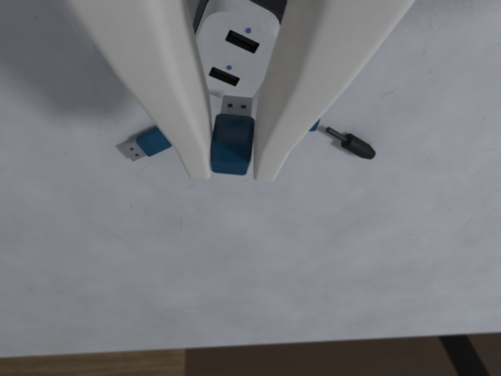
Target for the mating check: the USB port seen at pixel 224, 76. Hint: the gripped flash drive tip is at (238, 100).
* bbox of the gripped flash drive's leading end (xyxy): [223, 94, 253, 105]
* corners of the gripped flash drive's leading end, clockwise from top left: (223, 94), (253, 97), (252, 105), (223, 102)
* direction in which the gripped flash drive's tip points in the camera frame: [0.07, -0.85, 0.53]
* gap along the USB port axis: 11 mm
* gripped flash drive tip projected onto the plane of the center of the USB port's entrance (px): (239, 82)

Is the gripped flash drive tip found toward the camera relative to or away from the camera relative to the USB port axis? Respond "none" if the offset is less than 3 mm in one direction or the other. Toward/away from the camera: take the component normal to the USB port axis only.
none

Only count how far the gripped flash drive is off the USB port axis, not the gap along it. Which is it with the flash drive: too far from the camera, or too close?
Too far from the camera, 2 mm.

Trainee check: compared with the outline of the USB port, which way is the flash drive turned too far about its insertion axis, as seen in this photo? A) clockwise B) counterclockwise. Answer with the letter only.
B

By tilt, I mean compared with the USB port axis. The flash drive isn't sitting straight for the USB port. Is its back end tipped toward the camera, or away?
Away

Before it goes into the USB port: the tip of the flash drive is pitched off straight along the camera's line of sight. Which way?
Toward the lens

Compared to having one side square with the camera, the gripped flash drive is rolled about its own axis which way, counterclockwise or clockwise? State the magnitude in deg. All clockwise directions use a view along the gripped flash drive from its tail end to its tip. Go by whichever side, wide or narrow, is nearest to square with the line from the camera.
counterclockwise, 4°
